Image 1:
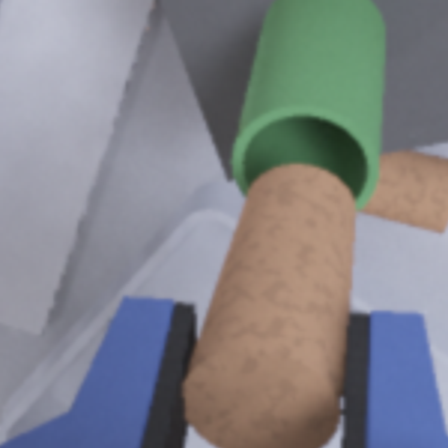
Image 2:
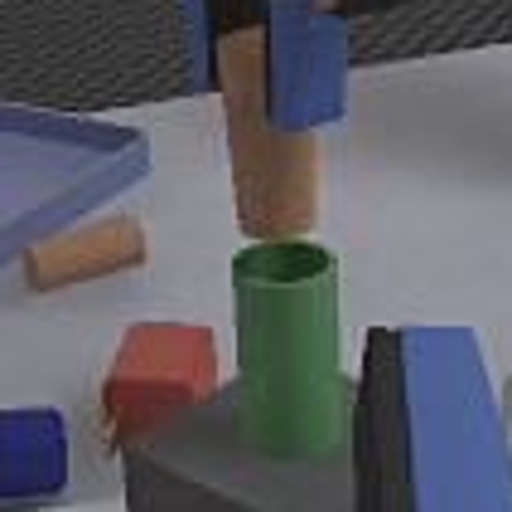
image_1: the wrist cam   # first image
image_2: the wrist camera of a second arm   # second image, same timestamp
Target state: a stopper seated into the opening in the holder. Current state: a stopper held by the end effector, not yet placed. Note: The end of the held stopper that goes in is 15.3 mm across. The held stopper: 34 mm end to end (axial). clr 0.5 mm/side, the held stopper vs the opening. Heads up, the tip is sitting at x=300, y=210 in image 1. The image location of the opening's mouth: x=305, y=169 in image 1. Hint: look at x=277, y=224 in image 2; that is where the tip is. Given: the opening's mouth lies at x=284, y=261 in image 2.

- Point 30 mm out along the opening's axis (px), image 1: x=283, y=327
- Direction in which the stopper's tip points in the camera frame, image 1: [0.12, -0.61, 0.78]
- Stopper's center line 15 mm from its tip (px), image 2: x=271, y=144
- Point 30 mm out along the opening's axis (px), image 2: x=276, y=102
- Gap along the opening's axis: 0.8 cm
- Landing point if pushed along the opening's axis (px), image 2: x=279, y=263
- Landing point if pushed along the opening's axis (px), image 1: x=305, y=176
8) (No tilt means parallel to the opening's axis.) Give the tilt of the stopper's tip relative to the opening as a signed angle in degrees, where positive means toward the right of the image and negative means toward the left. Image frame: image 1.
+2°
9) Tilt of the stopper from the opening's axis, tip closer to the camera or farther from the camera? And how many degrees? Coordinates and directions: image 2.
Closer, 2°
